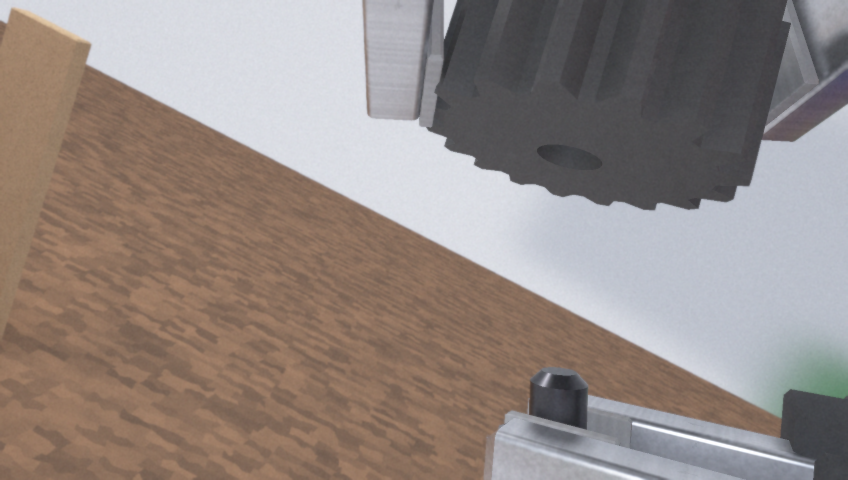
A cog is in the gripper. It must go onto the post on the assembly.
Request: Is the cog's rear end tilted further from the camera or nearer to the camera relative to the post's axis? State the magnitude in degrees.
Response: 9° further
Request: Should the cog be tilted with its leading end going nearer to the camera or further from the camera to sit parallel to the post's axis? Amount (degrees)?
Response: 9° further
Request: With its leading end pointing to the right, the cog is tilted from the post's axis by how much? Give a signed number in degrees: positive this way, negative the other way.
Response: -14
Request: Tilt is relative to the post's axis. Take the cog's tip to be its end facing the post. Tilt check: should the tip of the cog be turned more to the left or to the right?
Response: right
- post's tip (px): [559, 371]
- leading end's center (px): [568, 157]
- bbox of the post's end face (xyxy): [541, 367, 576, 375]
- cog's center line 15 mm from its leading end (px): [594, 70]
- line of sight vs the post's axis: 78°
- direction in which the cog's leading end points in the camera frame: [-0.31, 0.95, -0.10]
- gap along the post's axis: 33.7 mm
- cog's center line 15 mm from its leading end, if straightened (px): [571, 63]
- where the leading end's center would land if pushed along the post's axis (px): [562, 373]
